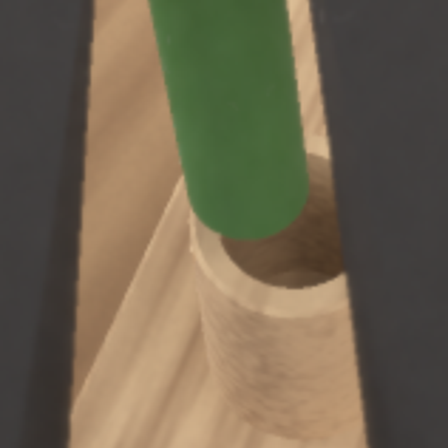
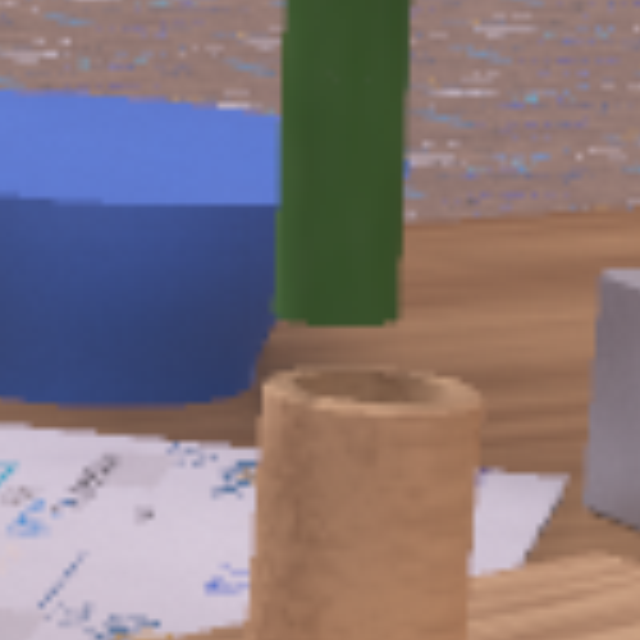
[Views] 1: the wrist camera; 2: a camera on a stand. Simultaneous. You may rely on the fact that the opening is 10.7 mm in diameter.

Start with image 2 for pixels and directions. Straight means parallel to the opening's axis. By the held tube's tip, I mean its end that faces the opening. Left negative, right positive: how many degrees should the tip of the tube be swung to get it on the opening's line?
-2°
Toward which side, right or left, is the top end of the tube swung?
left
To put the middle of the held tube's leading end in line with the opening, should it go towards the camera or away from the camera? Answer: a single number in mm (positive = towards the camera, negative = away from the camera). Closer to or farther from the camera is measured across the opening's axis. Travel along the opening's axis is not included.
+1
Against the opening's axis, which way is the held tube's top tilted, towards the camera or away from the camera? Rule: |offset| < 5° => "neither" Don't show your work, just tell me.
neither
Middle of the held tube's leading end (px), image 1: [247, 184]
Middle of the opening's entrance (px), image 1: [293, 218]
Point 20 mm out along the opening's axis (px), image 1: [282, 57]
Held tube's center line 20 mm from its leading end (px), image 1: [220, 17]
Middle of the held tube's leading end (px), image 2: [336, 315]
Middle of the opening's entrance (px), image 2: [373, 387]
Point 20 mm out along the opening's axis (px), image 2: [394, 89]
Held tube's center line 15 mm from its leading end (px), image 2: [344, 91]
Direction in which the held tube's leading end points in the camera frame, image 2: [-0.04, 0.99, 0.14]
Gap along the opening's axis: 4 mm
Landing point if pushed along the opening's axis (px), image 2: [331, 381]
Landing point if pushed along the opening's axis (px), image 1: [251, 217]
